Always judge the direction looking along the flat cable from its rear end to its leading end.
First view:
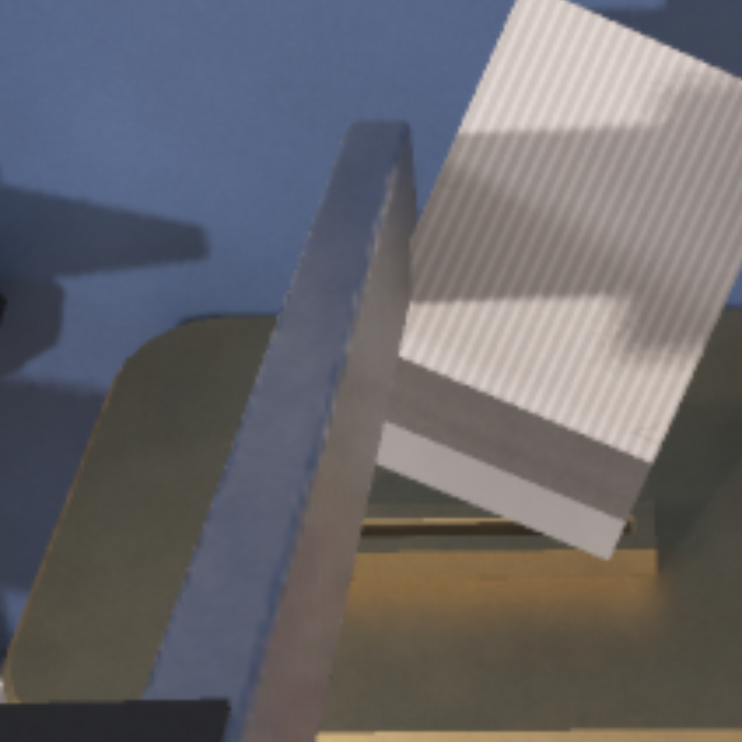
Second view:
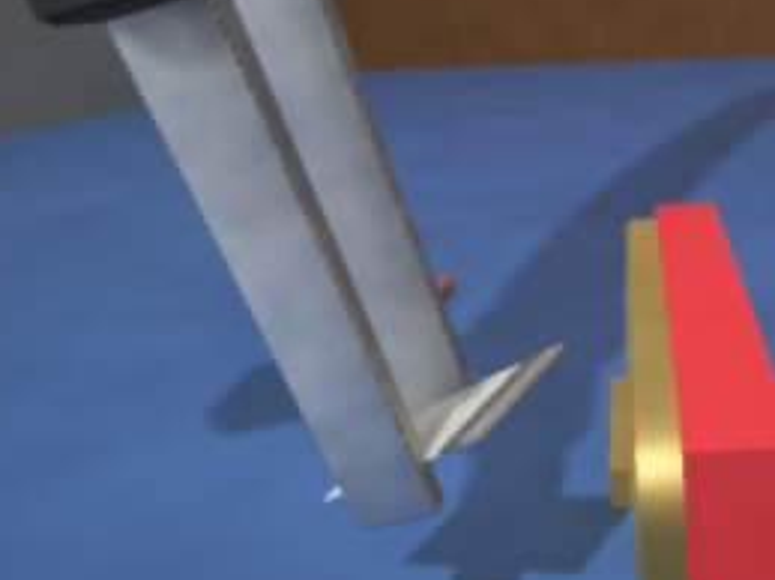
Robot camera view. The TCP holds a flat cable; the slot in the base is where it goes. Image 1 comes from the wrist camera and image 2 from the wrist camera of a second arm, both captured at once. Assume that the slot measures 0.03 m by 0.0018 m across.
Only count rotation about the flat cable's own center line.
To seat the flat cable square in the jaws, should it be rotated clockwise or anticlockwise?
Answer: Clockwise
